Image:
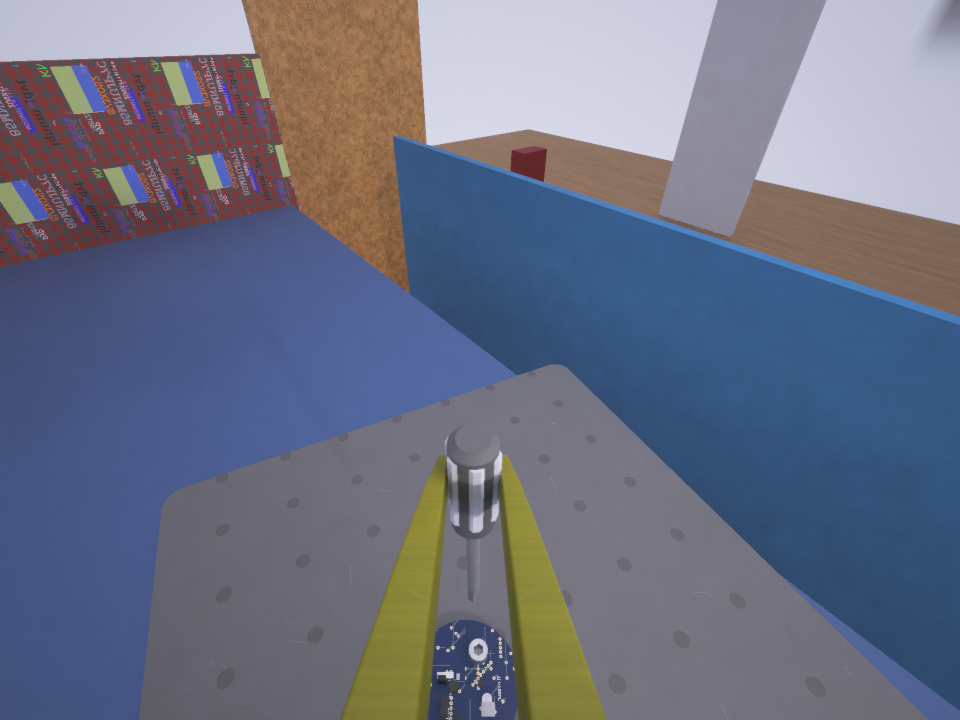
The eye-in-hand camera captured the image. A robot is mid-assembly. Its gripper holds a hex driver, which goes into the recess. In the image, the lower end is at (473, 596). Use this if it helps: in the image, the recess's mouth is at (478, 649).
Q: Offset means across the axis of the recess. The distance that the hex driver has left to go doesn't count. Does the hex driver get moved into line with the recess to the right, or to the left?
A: right
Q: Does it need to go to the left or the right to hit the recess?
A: right
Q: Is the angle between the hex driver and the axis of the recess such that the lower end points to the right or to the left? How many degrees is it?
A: 0°
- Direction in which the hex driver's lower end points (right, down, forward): [0.00, 0.78, 0.62]
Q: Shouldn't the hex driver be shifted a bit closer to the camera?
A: No
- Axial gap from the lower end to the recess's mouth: 84 mm
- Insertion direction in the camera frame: [0.00, 0.78, 0.62]
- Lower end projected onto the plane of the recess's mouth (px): (473, 650)
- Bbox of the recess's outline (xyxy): [473, 643, 482, 654]
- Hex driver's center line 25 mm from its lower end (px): (473, 574)
